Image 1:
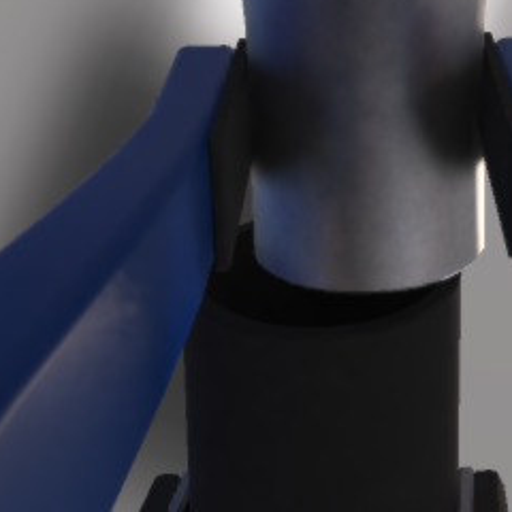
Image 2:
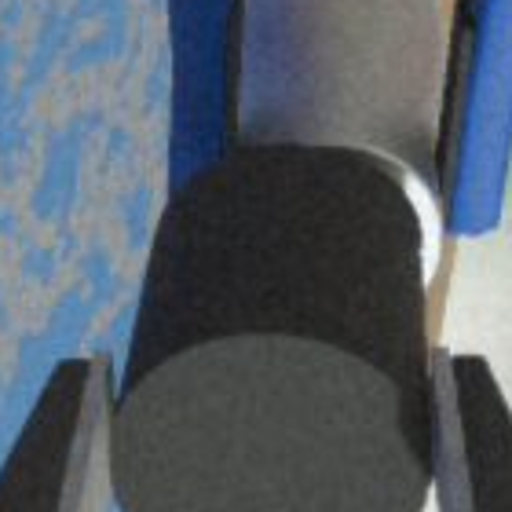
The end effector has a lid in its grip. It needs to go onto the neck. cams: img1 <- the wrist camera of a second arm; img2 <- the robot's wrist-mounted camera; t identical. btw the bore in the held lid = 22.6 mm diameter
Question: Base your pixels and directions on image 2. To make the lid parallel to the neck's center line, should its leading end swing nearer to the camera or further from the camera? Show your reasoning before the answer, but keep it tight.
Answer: If it were straight, the lid would be seen about 29° from end-on
It's seen about 32° from end-on
Its back end leans 32 - 29 = 3° further from the camera, so its leading end points nearer to the camera
Final answer: further
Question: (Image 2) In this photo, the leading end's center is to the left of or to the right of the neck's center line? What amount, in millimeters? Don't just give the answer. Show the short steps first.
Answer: Leading end at (287, 262), neck at (334, 241)
Gap along the axis ≈ 2.4 mm
Pushed straight on, it lands at (287, 250)
Its miss has a component of 46.6 px to the left
Scale that way ≈ 10.35 px/mm
Offset = 46.6 / 10.35 = 4.5 mm
Final answer: left, 4.5 mm
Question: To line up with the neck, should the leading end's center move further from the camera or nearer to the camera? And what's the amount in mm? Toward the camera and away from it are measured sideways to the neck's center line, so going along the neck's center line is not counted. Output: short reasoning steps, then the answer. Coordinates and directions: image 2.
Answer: Image 2: leading end at (287, 262), neck at (334, 241)
Image 1: leading end at (323, 266), neck at (370, 246)
Let g be the gap along the axis, d the offset away from image 2's camera, and s the offset to the right in image 2
s ≈ -4.5 mm
In image 2 it looks 2.0 mm out along the axis: 0.47 g + 0.88 d + 0.03 s = 2.0
In image 1 it looks 1.7 mm out along the axis: 0.92 g - 0.39 d + 0.02 s = 1.7
Solving: g = 2.4 mm, d = 1.1 mm
Final answer: nearer, 1.1 mm
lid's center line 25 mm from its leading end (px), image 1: (325, 498)
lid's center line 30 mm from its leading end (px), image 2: (270, 457)
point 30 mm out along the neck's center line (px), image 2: (334, 414)
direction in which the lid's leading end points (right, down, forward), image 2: [0.04, -0.49, 0.87]
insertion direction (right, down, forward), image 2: [0.02, -0.45, 0.90]
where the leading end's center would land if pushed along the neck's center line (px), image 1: (322, 242)
